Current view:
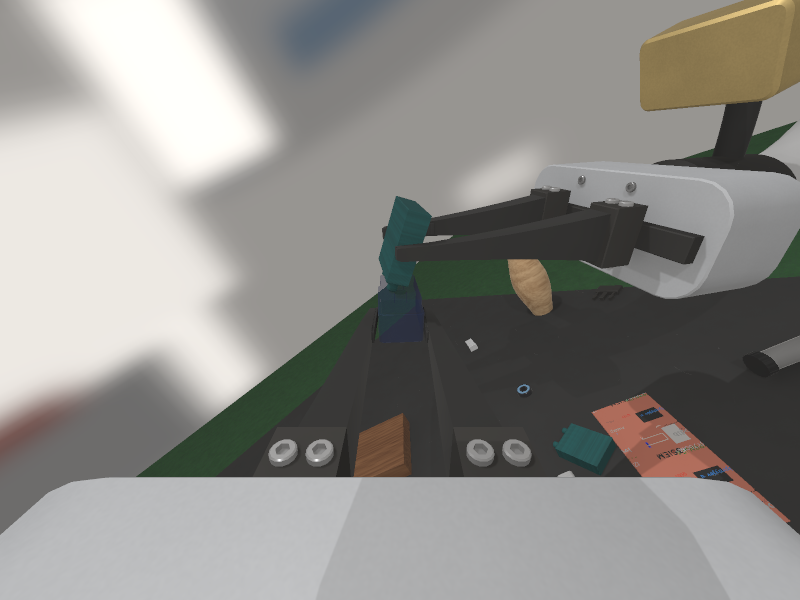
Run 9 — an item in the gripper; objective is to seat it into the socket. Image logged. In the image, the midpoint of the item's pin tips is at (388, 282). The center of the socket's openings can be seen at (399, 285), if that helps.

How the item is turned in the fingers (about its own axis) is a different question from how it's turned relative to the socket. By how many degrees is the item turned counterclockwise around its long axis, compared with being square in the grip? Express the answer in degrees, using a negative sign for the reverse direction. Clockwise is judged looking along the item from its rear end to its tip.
-1

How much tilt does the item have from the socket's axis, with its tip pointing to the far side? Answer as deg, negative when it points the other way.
3

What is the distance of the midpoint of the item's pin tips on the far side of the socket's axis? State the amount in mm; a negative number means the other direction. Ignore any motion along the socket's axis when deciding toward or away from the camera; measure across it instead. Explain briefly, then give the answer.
Tip at (388, 282), socket at (399, 285)
Gap along the axis ≈ 1.6 mm
Pushed straight in, it lands at (388, 285)
Its miss has a component of 0.8 px to the far side
Scale that way ≈ 0.64 px/mm
Offset = 0.8 / 0.64 = 1.2 mm
So: 1.2

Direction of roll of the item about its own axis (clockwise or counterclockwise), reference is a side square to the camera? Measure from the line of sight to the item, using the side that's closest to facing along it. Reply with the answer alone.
counterclockwise

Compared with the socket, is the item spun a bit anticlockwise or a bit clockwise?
anticlockwise

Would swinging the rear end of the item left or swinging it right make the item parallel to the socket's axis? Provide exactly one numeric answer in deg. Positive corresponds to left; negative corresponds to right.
16

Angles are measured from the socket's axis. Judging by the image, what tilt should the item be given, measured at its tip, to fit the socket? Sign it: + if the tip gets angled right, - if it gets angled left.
16°
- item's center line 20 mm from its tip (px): (399, 249)
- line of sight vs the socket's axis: 69 degrees
